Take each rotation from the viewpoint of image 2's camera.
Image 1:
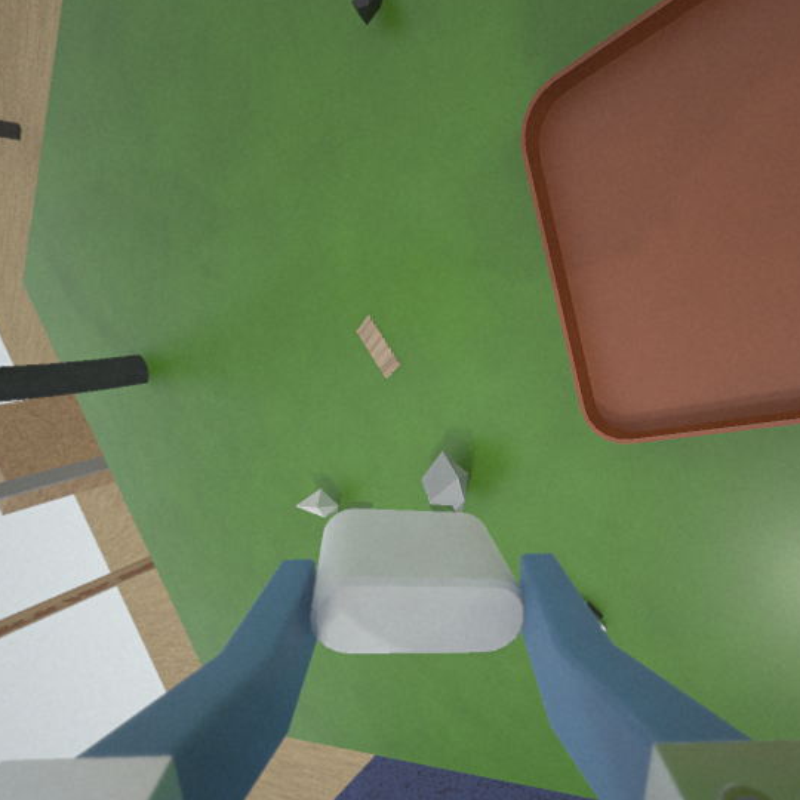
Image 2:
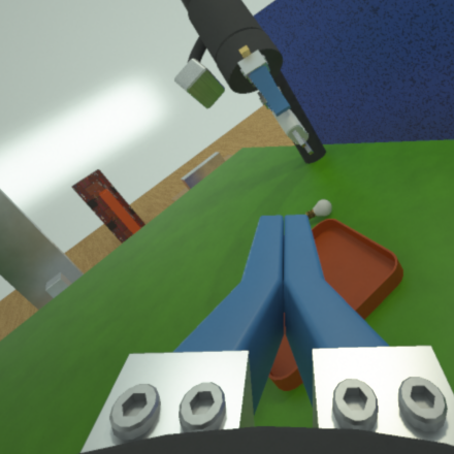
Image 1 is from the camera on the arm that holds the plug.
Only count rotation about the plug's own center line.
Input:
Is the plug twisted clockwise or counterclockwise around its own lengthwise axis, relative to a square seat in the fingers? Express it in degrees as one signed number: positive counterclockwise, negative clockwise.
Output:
7

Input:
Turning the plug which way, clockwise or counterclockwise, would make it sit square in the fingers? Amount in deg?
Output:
clockwise, 7°

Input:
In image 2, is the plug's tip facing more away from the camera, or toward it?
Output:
toward
